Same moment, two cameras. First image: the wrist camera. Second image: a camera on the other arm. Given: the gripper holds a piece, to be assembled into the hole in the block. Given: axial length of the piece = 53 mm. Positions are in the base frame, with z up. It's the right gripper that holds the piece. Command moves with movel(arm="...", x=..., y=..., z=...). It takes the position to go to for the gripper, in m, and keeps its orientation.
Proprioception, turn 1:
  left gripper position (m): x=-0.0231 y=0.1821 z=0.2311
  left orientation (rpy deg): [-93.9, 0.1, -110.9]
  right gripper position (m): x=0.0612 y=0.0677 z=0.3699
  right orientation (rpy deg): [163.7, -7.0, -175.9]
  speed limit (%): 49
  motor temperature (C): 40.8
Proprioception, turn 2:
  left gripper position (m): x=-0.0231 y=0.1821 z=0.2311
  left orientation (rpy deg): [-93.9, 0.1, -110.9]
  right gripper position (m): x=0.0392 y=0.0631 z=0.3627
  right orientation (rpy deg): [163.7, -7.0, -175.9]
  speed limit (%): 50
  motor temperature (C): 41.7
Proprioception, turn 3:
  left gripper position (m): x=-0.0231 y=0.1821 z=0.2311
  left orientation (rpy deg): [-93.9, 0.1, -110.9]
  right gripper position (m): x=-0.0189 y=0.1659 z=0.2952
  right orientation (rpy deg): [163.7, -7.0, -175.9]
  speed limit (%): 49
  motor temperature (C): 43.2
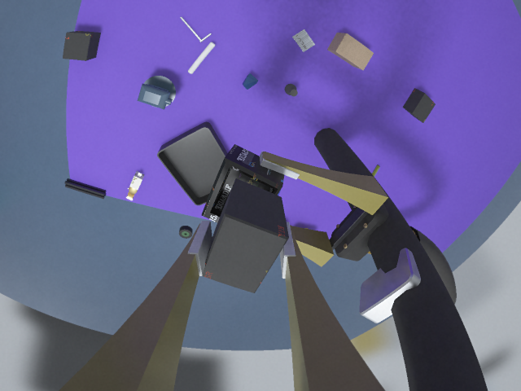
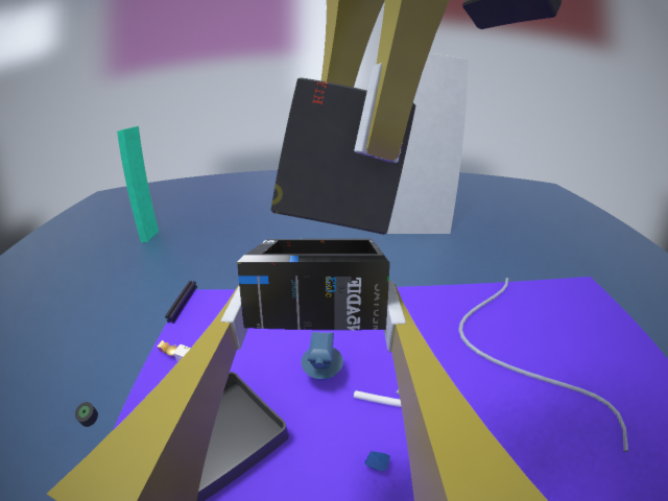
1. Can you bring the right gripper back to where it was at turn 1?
movel(arm="right", x=0.0612, y=0.0677, z=0.3699)
